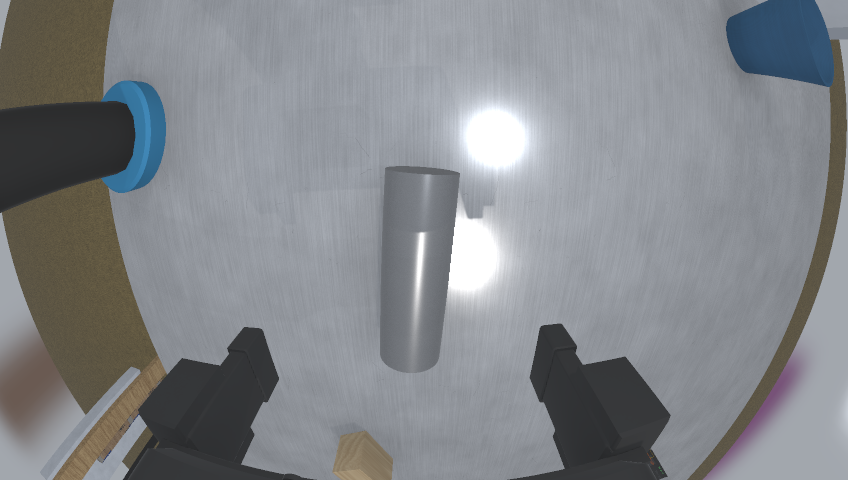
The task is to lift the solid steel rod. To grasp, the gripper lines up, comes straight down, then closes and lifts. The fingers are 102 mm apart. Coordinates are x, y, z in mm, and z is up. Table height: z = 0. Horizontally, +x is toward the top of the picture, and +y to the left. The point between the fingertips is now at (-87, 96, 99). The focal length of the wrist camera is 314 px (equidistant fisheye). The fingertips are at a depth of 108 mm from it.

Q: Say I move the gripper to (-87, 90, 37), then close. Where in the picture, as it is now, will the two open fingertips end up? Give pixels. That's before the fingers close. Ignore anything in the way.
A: (323, 286) and (507, 282)

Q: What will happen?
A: It slips out of the fingers as they lift.

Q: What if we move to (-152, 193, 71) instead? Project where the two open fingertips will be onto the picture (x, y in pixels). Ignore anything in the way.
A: (190, 386) and (325, 409)

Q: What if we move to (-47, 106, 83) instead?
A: (245, 246) and (508, 240)
